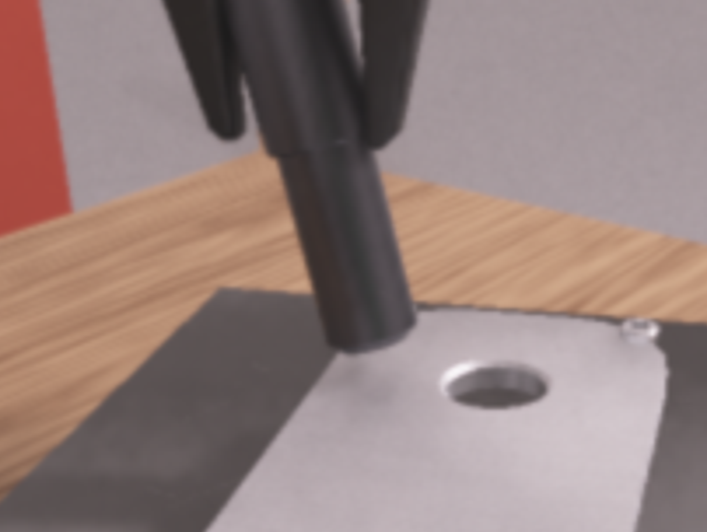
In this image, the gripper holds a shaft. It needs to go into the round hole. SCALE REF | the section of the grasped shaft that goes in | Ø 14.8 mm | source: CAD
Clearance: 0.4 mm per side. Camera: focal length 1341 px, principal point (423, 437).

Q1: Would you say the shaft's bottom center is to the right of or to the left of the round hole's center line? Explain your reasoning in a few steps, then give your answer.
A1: Bottom at (375, 342), round hole at (495, 383)
Gap along the axis ≈ 4.7 mm
Pushed straight in, it lands at (376, 369)
Its miss has a component of 119.0 px left
Scale that way ≈ 6.43 px/mm
Offset = 119.0 / 6.43 = 18.5 mm
Final answer: left
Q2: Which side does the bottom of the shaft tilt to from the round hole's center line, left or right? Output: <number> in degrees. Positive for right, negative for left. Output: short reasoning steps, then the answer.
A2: Bottom at (375, 342)
50 mm back along its center line: (288, 16)
If it were straight, that would be at (359, 12)
The difference has a component of 75.0 px left
At about 7.07 px/mm, that's 75.0 / 7.07 = 10.6 mm
Its upper end leans asin(10.6 / 50) = 12° that way, so its bottom points right
Final answer: 12
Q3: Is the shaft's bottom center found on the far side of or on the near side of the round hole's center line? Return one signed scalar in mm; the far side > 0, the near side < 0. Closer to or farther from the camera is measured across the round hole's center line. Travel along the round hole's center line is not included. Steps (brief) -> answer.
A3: Bottom at (375, 342), round hole at (495, 383)
Gap along the axis ≈ 4.7 mm
Pushed straight in, it lands at (376, 369)
Its miss has a component of 17.4 px to the far side
Scale that way ≈ 2.8 px/mm
Offset = 17.4 / 2.8 = 6.2 mm
Final answer: 6.2
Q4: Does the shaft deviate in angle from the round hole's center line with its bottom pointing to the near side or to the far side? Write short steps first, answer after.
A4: If it were straight, the shaft would be seen about 66° from end-on
It's seen about 77° from end-on
Its upper end leans 77 - 66 = 11° to the far side, so its bottom points to the near side
Final answer: near side
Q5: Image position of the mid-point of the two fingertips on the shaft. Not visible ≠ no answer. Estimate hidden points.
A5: (306, 140)
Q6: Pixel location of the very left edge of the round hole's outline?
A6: (445, 385)
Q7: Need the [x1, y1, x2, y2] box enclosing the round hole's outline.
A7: [445, 362, 546, 407]
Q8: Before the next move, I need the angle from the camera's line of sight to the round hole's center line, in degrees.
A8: 64°
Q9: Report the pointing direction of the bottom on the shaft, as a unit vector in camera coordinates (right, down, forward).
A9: [0.24, 0.92, 0.31]
